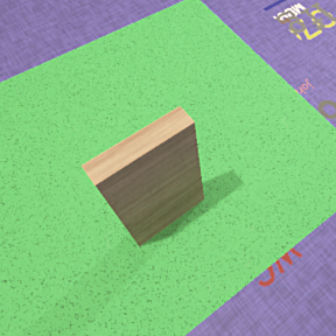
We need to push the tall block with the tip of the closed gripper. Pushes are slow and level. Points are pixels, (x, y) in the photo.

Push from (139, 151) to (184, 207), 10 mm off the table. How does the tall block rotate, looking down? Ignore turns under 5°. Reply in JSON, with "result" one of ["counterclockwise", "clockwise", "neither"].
{"result": "clockwise"}
